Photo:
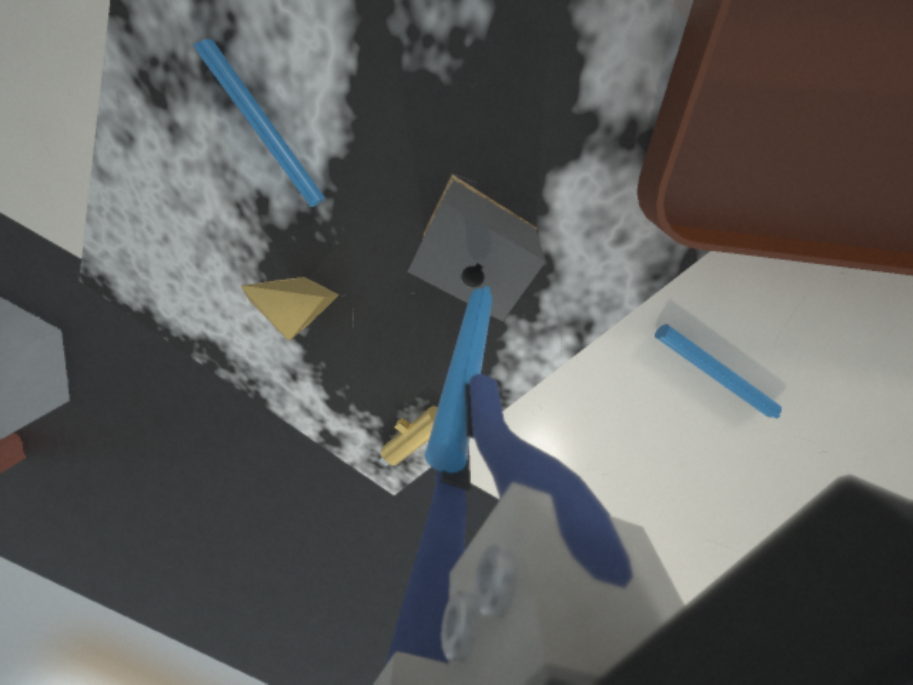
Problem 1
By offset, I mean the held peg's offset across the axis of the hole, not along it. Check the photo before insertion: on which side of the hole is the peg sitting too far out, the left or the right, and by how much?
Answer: The right, 5 mm
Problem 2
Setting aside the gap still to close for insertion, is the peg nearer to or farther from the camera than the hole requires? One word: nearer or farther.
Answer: farther
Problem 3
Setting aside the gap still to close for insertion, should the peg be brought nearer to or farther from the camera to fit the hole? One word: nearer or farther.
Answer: nearer
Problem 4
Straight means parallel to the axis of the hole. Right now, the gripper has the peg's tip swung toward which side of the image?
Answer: Right
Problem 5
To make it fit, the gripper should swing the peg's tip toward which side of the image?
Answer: Left
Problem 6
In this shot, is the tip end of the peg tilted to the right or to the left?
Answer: It's tilted to the right.
